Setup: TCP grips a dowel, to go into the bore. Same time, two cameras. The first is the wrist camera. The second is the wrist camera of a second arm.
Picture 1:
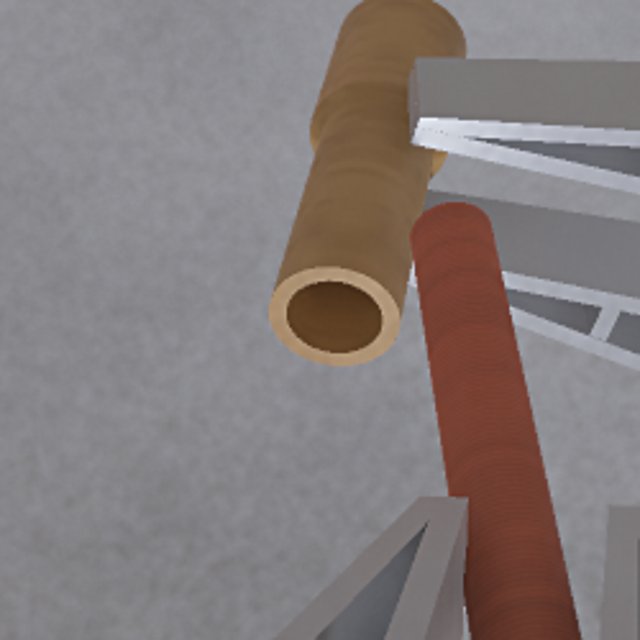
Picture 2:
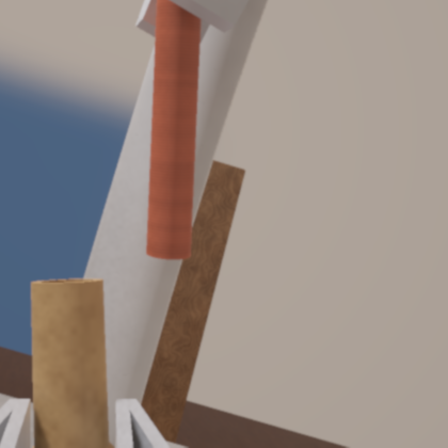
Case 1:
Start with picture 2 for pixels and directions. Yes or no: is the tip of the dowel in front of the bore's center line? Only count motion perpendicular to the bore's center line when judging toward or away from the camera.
Yes
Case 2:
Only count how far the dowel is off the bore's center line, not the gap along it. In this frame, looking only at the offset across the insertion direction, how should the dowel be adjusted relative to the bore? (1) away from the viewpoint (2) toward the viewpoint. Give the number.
1
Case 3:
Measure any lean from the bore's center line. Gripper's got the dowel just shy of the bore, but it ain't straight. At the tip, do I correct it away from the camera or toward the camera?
Toward
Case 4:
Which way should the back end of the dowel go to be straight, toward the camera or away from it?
Away from the camera, by 13°.
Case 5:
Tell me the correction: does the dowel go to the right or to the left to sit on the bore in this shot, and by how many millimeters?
To the left, 18.1 millimeters
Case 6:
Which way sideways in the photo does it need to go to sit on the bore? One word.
left
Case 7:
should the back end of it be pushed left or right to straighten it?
left
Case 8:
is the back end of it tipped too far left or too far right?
right
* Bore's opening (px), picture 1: (334, 317)
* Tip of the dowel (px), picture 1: (451, 234)
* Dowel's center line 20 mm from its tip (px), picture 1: (480, 389)
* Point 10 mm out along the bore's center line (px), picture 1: (316, 391)
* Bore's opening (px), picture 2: (67, 280)
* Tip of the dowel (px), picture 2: (168, 254)
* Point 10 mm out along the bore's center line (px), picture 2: (65, 225)
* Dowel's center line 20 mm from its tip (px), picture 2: (173, 139)
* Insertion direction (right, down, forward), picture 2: [0.04, 0.98, -0.17]
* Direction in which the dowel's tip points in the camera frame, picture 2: [-0.04, 1.00, 0.05]
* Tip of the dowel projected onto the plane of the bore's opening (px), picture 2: (169, 278)
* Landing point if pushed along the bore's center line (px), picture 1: (456, 205)
